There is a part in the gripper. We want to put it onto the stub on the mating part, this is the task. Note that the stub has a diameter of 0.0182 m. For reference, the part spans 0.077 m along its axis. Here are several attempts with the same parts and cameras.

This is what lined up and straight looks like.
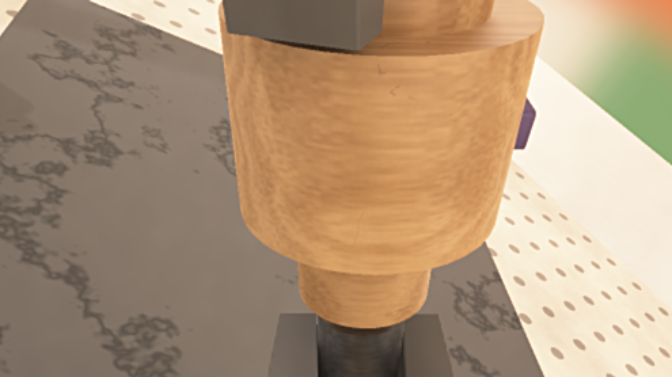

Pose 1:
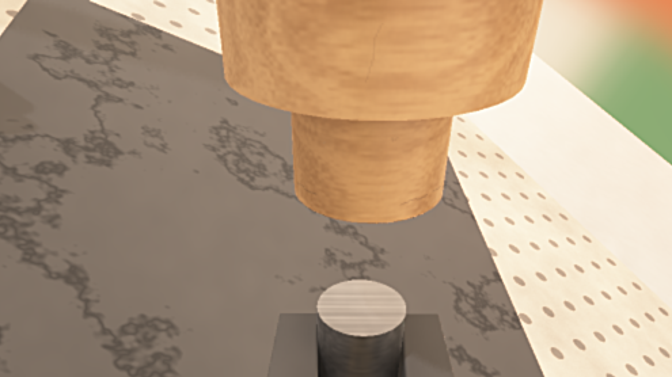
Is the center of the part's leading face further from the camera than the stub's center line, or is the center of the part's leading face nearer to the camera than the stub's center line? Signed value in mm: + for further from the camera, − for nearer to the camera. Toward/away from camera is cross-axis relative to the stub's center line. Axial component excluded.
0.1

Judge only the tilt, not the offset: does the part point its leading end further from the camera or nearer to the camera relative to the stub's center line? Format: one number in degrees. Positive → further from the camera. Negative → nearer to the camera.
-2.4

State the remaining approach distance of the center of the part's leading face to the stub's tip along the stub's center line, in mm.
25.9 mm

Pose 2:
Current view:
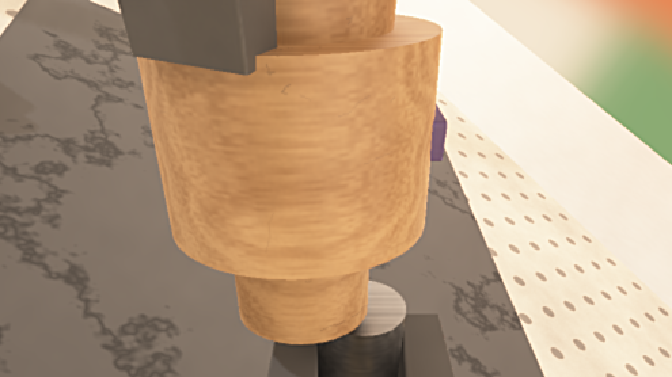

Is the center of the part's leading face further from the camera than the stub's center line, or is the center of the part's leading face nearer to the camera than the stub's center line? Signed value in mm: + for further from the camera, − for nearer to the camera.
-2.8

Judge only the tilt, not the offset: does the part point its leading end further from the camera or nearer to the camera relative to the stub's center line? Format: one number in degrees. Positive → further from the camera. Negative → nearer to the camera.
-6.7

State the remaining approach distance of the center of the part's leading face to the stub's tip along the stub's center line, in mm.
1.6 mm

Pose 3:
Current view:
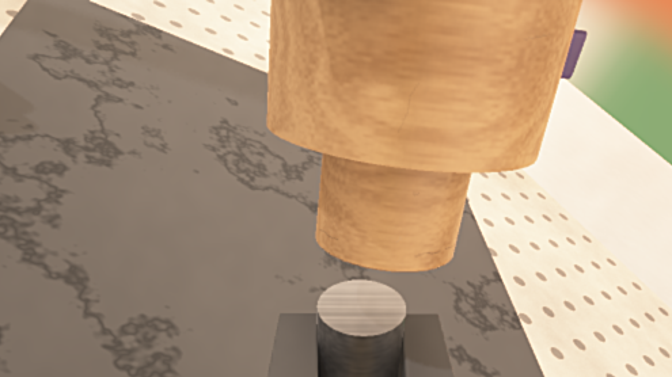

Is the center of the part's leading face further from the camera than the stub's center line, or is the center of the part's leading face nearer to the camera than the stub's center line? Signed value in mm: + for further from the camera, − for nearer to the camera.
-0.8

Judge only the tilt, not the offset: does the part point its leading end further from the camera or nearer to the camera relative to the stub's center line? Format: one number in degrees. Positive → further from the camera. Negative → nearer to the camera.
-12.1

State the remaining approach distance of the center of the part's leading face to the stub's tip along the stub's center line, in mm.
15.6 mm

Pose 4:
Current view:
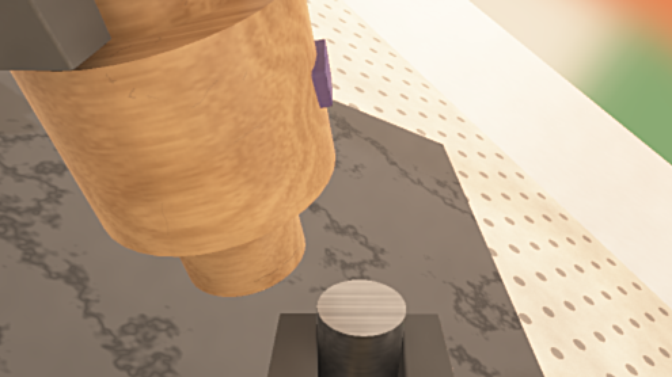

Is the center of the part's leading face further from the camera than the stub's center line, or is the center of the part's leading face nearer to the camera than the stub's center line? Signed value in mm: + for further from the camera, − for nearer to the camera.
11.1

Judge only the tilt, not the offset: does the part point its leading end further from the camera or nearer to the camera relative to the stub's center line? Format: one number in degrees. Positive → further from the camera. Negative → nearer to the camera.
5.8

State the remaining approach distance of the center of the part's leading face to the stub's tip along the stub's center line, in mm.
5.6 mm

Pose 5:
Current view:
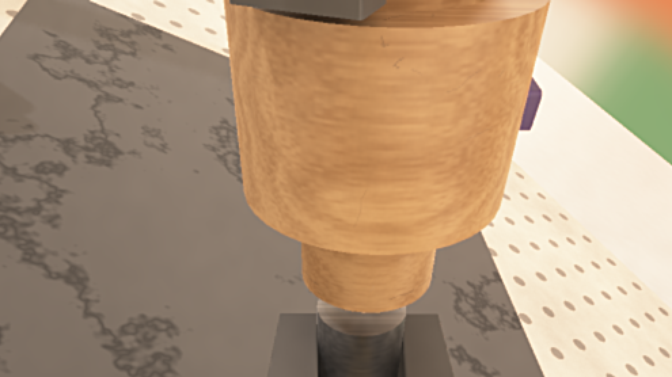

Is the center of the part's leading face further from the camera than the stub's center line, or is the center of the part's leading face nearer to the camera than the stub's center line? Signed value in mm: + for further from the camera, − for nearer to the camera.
1.6

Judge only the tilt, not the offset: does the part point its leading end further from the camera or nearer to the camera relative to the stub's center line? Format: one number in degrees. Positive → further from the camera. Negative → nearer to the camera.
0.0

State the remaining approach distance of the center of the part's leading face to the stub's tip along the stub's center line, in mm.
7.3 mm

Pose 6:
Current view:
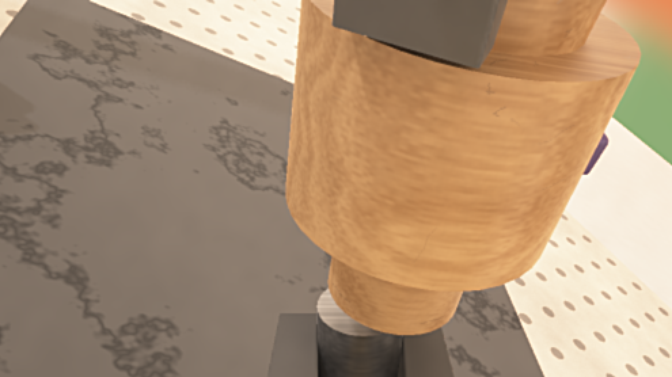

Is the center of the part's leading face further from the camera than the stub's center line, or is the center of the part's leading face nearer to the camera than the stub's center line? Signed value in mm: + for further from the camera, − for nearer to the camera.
-1.8

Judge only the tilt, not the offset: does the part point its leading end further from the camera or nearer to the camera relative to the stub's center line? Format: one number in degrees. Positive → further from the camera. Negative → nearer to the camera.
2.5

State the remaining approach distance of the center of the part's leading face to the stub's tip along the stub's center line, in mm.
6.2 mm

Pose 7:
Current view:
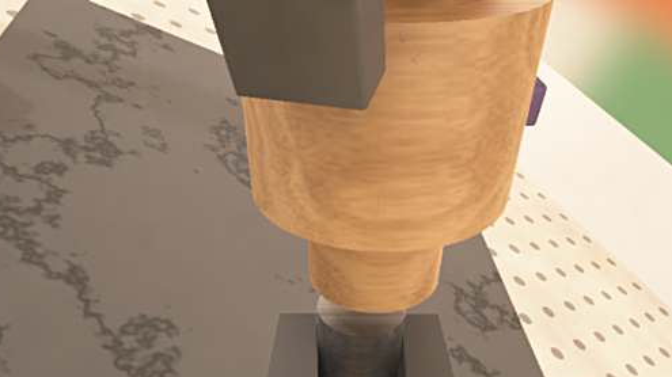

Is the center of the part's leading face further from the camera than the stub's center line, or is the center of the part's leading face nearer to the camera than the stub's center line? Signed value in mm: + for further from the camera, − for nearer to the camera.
1.7

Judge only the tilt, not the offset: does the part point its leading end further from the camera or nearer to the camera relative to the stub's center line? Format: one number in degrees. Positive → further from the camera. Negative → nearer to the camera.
-1.6

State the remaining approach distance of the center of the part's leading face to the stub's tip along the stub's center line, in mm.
6.8 mm
